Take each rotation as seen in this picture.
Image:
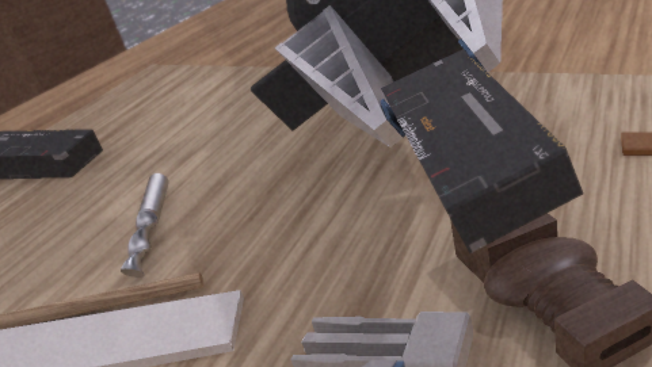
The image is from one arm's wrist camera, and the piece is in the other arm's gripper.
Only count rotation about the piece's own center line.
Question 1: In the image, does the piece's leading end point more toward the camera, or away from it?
Toward

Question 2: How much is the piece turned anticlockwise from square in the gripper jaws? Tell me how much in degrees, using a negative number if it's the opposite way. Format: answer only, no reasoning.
-13

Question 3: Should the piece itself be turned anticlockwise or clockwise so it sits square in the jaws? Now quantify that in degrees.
Anticlockwise, 13°
